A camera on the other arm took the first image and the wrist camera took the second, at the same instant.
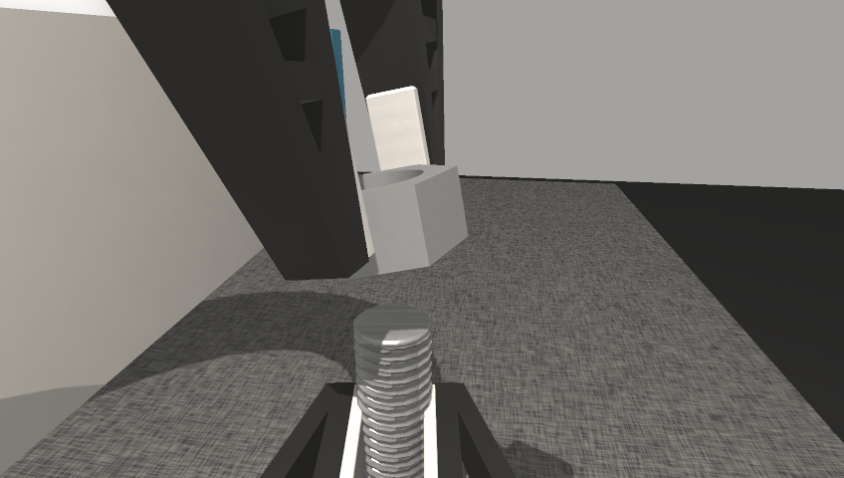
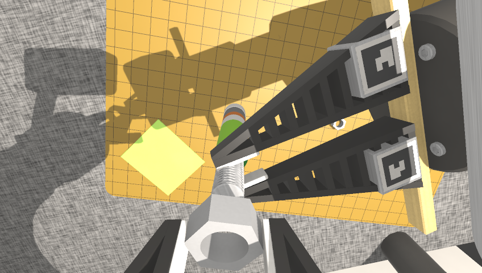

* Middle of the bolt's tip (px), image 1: (392, 320)
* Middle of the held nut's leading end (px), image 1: (390, 251)
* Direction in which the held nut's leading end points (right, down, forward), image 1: [0.18, 0.95, 0.27]
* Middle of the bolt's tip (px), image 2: (227, 198)
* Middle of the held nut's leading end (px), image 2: (226, 218)
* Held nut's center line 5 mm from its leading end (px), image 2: (225, 235)
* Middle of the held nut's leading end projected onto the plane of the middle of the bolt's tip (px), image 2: (227, 198)
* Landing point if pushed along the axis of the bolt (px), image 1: (391, 320)
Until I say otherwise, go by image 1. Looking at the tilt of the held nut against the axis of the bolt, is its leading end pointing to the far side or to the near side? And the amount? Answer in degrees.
Near side, 4°
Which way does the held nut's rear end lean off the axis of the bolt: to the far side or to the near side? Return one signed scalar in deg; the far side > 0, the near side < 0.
+4
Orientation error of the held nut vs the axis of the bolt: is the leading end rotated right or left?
Right
